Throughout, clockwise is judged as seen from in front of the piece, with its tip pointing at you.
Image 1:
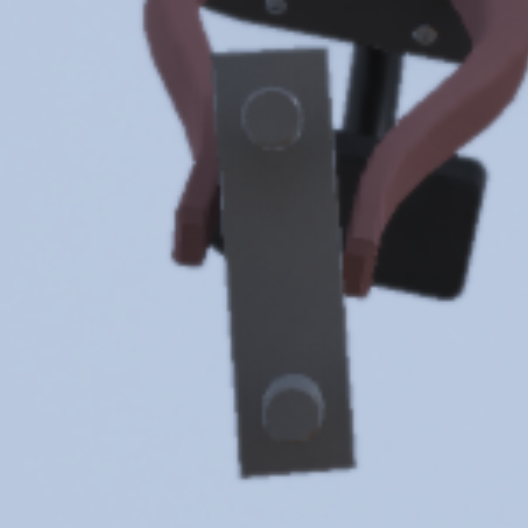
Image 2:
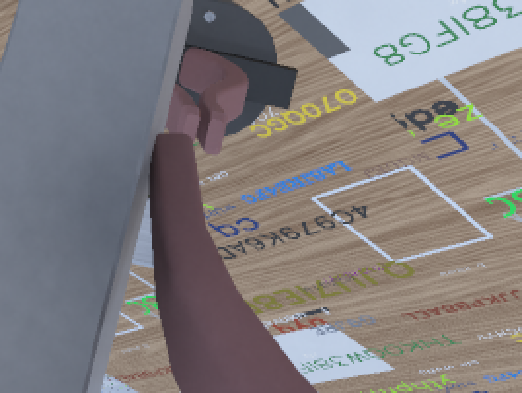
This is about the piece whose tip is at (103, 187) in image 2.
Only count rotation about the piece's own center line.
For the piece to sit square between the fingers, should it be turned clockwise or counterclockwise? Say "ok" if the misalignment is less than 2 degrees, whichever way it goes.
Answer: Clockwise
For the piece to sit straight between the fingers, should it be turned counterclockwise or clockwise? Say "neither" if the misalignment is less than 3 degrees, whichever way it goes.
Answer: Clockwise
